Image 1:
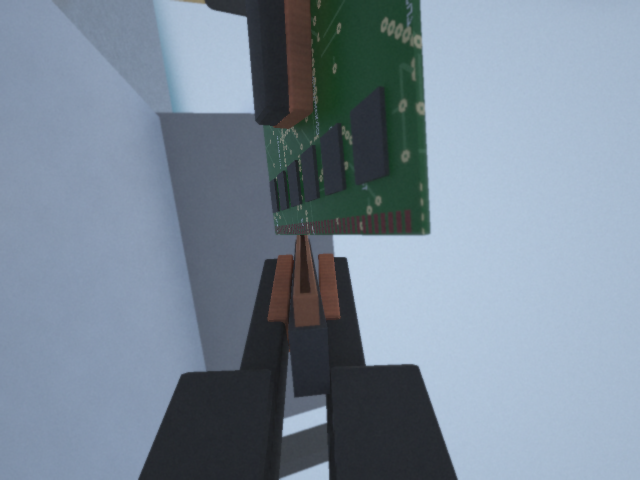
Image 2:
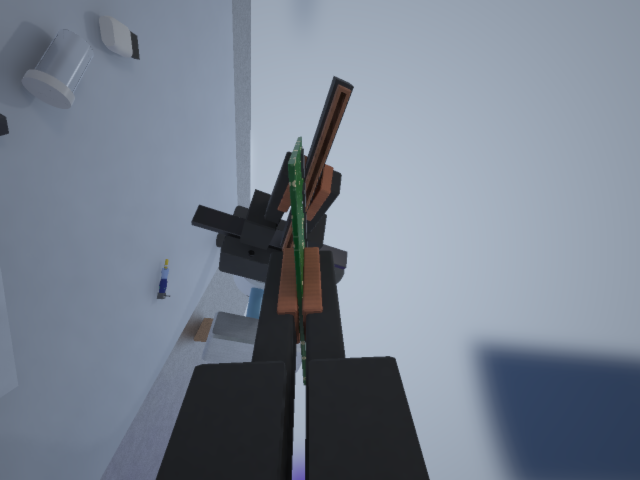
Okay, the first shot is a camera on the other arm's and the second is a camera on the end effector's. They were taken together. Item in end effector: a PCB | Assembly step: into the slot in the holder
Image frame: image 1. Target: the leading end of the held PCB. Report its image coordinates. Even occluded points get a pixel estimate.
(312, 234)
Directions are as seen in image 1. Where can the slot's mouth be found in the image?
(302, 245)
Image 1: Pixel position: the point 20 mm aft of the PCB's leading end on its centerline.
(306, 168)
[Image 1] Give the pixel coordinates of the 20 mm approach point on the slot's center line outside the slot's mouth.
(299, 193)
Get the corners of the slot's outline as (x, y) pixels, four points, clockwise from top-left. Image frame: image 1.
(299, 228), (303, 228), (310, 289), (299, 290)
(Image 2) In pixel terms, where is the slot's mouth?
(309, 189)
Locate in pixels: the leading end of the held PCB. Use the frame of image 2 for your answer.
(304, 227)
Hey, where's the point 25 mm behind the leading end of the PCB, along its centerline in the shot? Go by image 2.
(302, 251)
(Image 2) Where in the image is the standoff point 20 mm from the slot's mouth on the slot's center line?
(308, 209)
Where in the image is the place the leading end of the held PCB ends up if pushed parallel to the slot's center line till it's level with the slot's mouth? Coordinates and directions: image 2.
(304, 220)
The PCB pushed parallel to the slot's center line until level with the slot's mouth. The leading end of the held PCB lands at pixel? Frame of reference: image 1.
(313, 257)
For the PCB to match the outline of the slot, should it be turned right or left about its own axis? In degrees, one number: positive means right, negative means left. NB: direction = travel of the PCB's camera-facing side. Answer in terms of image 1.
-20
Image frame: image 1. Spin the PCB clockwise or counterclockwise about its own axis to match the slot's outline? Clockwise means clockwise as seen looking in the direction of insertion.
clockwise
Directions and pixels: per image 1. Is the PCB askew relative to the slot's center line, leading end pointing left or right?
right
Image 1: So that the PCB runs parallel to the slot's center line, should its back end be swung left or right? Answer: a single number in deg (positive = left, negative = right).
-2
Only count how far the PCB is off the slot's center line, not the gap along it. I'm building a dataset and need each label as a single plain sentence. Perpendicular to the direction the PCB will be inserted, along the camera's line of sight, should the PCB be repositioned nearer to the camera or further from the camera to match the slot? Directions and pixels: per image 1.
It should be repositioned further from the camera.
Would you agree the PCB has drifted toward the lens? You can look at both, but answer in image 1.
Yes
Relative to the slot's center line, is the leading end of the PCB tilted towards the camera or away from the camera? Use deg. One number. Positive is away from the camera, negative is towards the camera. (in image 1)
-8
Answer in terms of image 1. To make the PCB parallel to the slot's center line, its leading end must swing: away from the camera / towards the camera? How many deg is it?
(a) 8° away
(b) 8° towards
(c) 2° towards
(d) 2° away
a
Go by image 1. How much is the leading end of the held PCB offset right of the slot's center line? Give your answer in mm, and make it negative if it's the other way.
+3.6
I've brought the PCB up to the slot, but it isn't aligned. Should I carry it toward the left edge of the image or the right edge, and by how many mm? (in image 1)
The left edge, 3.6 mm
